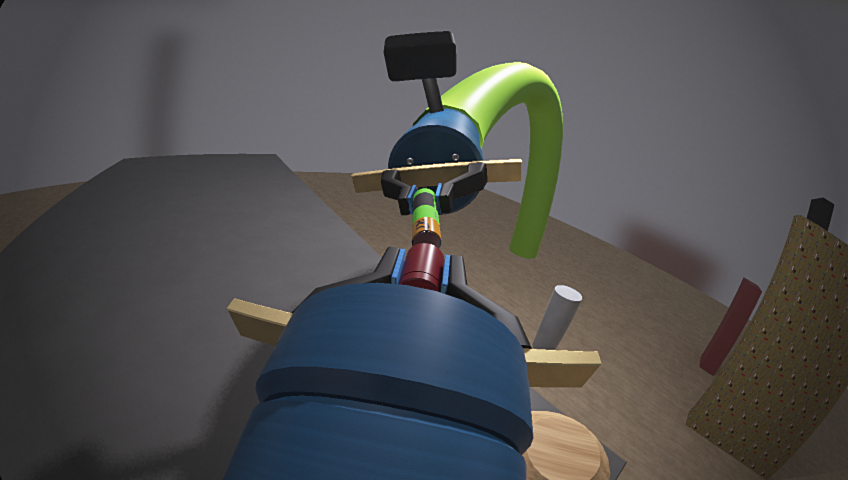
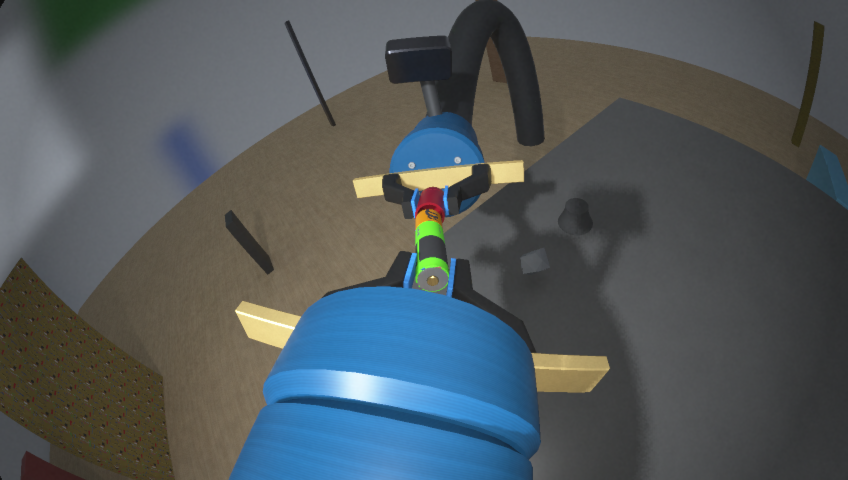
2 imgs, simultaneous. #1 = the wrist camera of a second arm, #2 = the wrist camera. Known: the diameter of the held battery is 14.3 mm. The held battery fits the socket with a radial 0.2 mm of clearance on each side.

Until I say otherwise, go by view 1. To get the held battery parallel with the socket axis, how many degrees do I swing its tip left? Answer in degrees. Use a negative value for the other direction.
8
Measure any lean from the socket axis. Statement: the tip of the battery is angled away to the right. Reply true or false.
true
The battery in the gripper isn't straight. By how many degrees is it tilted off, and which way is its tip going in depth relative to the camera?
2°, tip toward the camera
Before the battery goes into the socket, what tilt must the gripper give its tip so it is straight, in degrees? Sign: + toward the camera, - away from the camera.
-2°
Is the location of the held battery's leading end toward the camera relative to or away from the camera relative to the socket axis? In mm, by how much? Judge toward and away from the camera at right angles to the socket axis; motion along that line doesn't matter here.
toward, 2.3 mm
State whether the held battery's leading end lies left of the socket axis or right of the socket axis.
left
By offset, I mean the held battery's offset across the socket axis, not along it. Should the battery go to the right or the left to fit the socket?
It should go to the right.
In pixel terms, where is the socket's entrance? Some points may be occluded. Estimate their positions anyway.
[425, 259]
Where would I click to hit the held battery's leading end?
[426, 243]
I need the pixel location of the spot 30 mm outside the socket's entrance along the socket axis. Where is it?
[431, 225]
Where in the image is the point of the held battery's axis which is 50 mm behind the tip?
[424, 198]
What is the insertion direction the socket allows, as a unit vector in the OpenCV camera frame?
[-0.11, 0.55, -0.82]
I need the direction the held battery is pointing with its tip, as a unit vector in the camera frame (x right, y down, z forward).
[0.02, 0.55, -0.84]
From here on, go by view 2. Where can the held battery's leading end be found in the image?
[428, 220]
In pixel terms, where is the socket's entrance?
[429, 216]
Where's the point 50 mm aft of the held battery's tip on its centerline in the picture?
[432, 279]
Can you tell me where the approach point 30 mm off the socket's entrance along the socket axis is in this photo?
[423, 244]
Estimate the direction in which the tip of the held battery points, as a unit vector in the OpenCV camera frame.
[-0.03, -0.55, 0.83]
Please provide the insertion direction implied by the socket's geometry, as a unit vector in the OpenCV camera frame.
[0.11, -0.54, 0.83]
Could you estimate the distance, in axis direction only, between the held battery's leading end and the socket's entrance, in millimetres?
9.5 mm
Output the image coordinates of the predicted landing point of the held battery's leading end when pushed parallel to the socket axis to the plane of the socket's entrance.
[430, 212]
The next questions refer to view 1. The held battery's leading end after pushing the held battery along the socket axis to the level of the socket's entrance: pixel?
[424, 254]
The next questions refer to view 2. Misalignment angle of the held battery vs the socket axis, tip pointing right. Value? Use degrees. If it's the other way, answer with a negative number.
-8
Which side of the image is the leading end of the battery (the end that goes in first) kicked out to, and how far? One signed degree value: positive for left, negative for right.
8°
